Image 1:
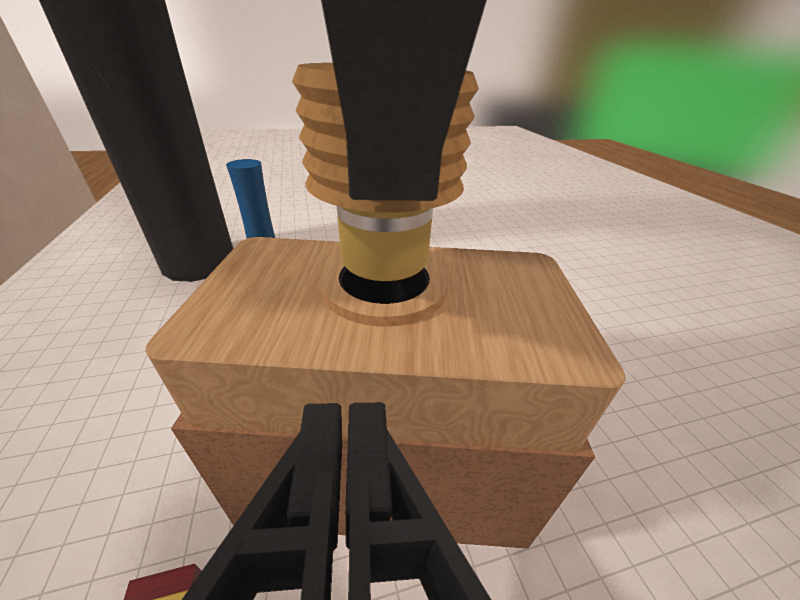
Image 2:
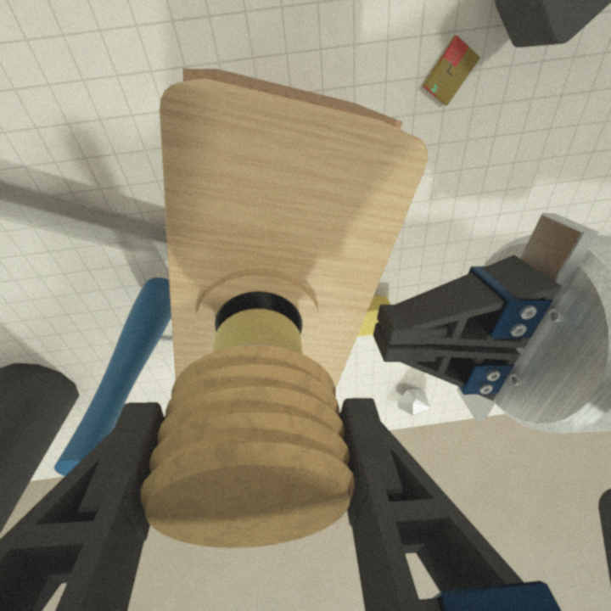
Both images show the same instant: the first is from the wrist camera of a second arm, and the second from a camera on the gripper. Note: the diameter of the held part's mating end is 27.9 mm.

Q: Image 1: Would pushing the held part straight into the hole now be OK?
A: Yes. It's lined up and straight, so push it straight in.
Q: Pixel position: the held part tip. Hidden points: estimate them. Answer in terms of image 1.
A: (384, 258)
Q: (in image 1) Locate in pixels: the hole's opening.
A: (384, 276)
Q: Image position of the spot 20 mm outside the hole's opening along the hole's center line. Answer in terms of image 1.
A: (385, 219)
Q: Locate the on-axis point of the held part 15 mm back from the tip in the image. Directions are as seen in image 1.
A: (385, 213)
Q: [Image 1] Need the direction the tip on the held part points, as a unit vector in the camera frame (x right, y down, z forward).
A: [-0.04, 0.80, 0.60]
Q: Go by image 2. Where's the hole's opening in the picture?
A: (259, 327)
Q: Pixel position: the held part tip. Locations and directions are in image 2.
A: (258, 340)
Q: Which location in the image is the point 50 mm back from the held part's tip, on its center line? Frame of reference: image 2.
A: (251, 510)
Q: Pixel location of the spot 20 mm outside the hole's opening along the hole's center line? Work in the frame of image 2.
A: (257, 371)
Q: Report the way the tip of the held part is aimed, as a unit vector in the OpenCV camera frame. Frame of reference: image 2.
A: [-0.09, -0.60, 0.79]
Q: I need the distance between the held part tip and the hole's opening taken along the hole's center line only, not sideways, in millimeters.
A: 6.9 mm
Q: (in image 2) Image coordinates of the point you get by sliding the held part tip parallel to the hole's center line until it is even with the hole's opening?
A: (259, 327)
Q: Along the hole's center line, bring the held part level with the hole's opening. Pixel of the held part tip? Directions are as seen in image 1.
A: (384, 276)
